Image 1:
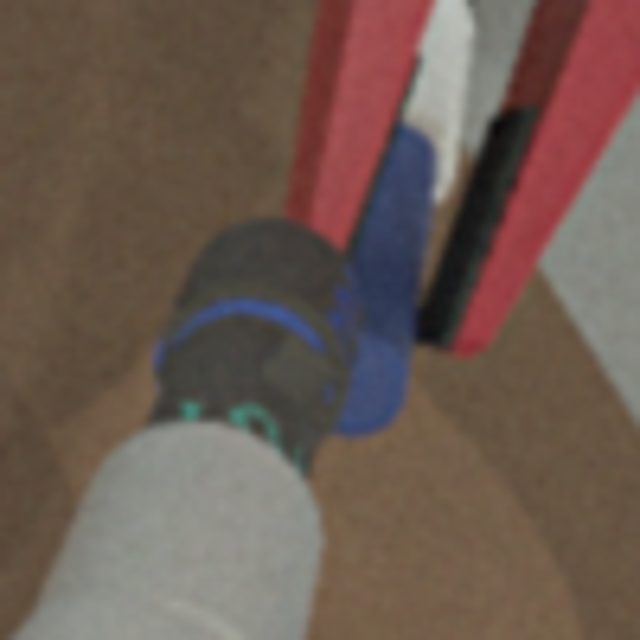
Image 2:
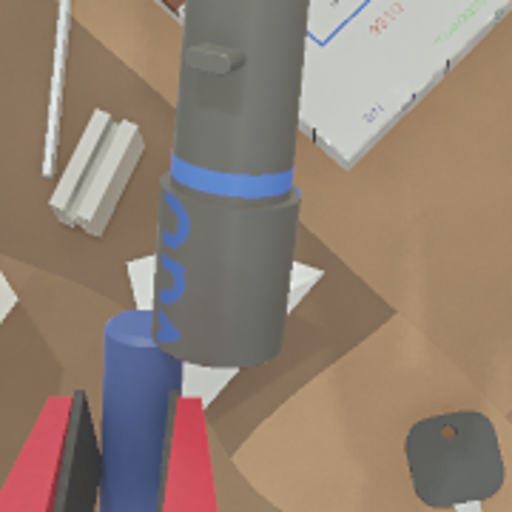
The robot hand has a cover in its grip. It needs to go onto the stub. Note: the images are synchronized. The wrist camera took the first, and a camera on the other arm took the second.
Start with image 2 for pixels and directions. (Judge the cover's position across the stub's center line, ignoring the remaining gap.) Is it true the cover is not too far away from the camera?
Yes
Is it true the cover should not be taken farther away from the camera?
No
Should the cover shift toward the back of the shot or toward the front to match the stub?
Toward the back
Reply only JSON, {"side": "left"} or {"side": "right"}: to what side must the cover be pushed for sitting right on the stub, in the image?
{"side": "left"}
